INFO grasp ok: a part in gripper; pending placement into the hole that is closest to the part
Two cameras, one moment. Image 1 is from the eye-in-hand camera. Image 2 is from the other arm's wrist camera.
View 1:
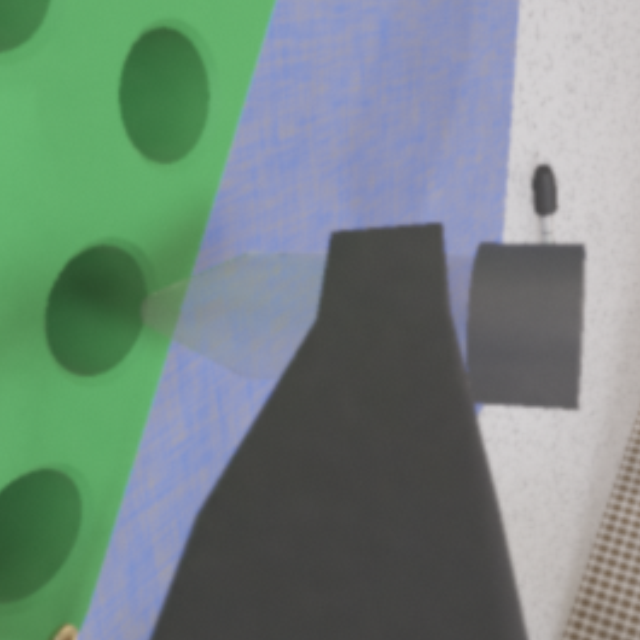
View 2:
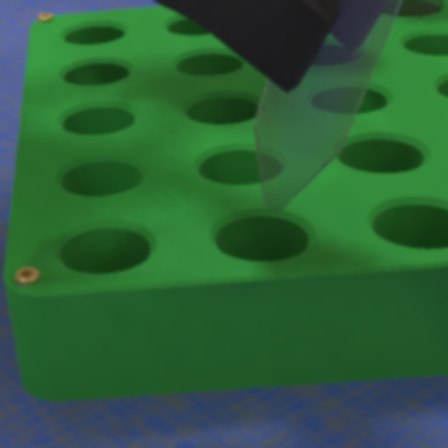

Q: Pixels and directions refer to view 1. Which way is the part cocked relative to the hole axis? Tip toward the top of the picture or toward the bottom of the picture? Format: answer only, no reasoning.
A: Down
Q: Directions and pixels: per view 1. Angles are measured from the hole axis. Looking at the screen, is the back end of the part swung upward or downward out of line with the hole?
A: upward
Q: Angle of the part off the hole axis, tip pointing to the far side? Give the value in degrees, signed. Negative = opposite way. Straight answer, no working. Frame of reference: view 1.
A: -9
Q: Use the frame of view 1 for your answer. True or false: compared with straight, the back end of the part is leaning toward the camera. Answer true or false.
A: false
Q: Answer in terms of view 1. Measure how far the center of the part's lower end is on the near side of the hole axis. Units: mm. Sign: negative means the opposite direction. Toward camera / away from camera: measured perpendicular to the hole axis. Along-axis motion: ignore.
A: -0.7
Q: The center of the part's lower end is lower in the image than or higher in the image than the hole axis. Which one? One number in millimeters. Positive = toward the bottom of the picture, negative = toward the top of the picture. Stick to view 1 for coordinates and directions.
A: -1.9
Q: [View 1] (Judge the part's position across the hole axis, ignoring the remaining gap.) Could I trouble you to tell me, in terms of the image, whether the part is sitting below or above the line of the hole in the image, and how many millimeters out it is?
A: Above, 1.9 mm
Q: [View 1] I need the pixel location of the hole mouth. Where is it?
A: (106,313)
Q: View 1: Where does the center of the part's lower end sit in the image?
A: (149,311)
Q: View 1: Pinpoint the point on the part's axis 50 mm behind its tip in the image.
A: (493,324)
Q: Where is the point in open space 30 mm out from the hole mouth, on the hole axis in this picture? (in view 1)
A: (274,357)
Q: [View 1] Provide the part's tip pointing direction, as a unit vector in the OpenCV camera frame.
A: [-0.97, -0.04, 0.24]
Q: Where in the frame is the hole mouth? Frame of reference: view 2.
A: (262,233)
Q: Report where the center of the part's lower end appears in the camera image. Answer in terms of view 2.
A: (273,204)
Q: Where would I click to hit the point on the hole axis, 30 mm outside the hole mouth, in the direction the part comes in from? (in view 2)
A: (272,91)
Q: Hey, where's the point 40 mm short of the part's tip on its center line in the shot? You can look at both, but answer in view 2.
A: (343,8)
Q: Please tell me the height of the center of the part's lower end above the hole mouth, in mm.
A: 7.1 mm
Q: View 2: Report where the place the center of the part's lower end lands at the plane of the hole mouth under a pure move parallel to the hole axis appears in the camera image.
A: (271,234)
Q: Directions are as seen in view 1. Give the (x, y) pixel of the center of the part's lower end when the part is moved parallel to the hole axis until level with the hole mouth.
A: (112,301)
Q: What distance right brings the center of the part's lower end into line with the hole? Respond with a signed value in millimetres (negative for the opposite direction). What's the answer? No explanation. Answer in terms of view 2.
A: -2.0
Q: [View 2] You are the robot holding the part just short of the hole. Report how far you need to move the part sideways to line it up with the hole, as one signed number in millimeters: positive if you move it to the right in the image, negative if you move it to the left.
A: -2.0 mm
